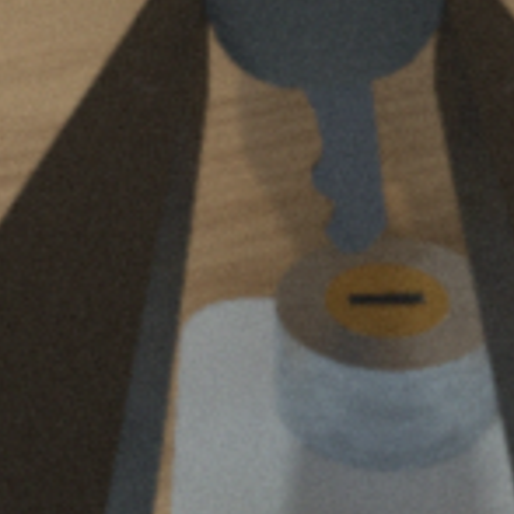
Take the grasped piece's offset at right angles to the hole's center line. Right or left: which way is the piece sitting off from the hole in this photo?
left
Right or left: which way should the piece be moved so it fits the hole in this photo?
right
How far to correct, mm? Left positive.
-4.0 mm
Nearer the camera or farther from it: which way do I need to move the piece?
Nearer the camera.
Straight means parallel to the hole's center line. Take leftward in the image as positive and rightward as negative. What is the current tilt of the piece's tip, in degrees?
-7°
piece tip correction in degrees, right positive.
-7
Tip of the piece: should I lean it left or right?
Left.
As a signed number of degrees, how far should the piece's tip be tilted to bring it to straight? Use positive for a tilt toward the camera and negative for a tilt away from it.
-5°
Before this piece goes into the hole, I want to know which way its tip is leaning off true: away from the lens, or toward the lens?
Toward the lens
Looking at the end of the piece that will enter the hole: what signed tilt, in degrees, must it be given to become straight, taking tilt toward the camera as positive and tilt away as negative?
-5°
